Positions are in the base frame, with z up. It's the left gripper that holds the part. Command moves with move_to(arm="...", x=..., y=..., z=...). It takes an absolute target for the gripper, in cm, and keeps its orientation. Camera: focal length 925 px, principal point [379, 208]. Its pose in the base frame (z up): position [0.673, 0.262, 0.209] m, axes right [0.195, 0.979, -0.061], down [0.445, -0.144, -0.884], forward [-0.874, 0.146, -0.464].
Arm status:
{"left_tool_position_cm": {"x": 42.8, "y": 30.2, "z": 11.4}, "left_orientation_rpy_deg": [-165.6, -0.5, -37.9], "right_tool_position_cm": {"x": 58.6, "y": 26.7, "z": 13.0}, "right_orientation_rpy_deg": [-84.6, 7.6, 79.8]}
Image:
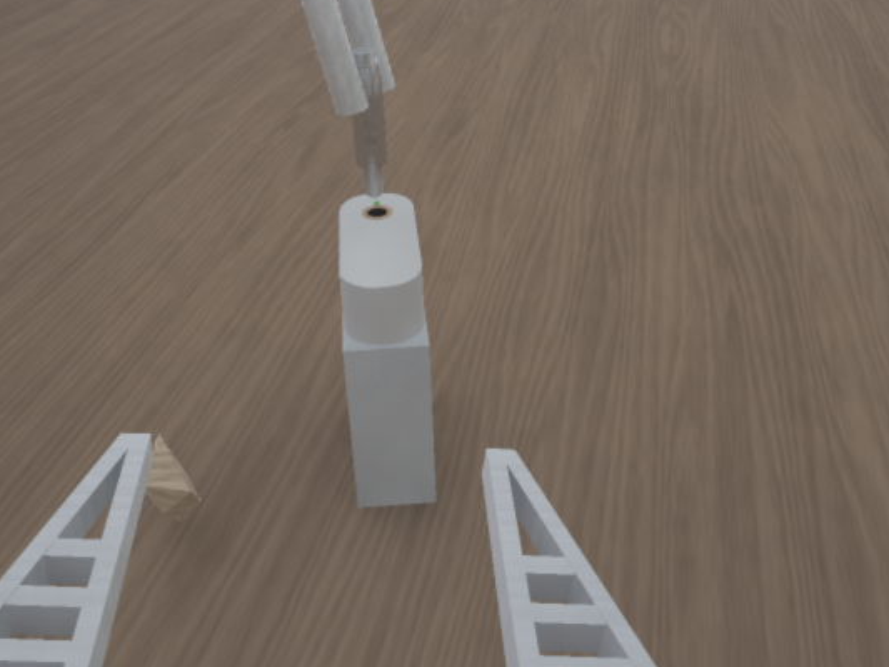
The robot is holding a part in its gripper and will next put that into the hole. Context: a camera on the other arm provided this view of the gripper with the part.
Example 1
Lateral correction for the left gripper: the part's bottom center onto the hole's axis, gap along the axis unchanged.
move_to(arm="left", x=43.0, y=30.2, z=11.4)

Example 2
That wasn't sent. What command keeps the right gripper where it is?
move_to(arm="right", x=58.6, y=26.7, z=13.0)
